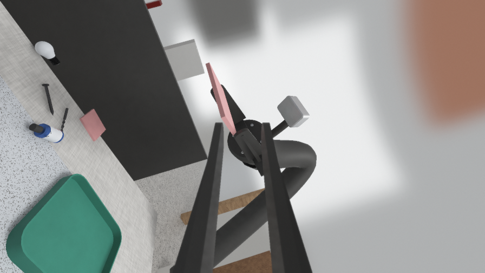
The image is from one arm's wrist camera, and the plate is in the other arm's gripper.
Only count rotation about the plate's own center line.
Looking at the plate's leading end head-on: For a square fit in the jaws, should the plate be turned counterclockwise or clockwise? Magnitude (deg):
counterclockwise, 10.3°
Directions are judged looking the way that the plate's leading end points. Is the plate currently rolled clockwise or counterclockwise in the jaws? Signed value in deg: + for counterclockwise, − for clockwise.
10.3
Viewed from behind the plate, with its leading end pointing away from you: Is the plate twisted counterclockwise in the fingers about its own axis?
yes
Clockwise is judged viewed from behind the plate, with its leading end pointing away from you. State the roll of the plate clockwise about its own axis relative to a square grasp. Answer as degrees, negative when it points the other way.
-10.3
